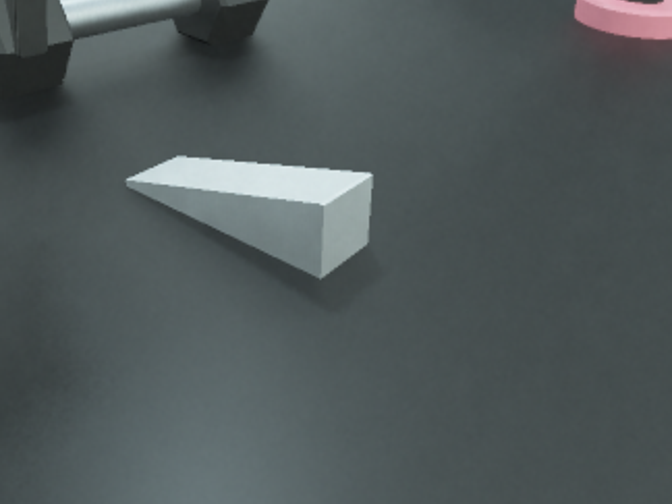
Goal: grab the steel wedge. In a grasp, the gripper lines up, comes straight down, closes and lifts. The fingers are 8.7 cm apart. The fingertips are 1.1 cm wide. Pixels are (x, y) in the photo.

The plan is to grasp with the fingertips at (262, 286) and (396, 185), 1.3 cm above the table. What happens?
It's held firmly, and lifts cleanly.
